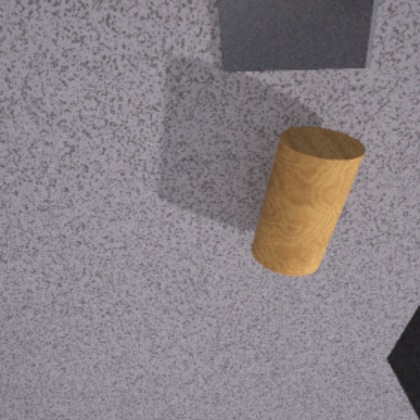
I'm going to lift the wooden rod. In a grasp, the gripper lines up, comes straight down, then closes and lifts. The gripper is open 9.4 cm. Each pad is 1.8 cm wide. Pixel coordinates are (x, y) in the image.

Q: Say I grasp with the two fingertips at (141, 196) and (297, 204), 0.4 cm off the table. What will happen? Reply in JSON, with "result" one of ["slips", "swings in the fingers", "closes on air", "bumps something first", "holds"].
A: {"result": "bumps something first"}
